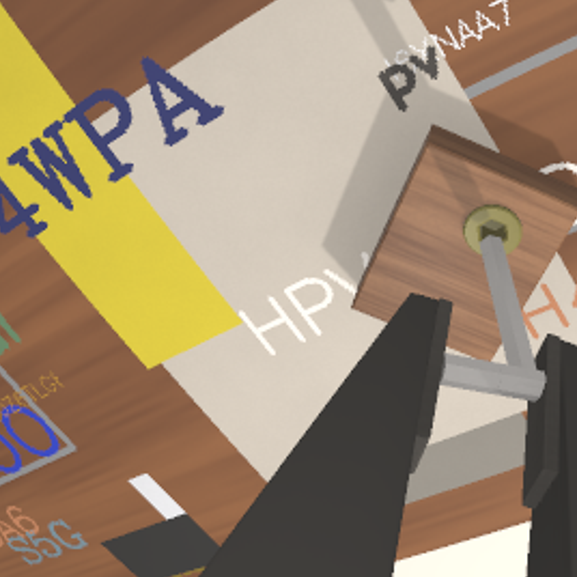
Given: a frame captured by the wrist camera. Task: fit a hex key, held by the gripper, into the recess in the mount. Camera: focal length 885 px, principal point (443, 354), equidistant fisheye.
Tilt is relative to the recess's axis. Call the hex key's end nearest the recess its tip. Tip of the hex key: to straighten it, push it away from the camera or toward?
Away

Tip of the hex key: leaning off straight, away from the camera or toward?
Toward

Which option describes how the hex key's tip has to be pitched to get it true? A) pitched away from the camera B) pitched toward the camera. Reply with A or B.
A

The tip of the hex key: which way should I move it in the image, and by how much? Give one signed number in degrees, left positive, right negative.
-11°

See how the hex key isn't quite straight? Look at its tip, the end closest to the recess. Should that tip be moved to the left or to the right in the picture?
Right

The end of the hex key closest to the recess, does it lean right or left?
It leans left.
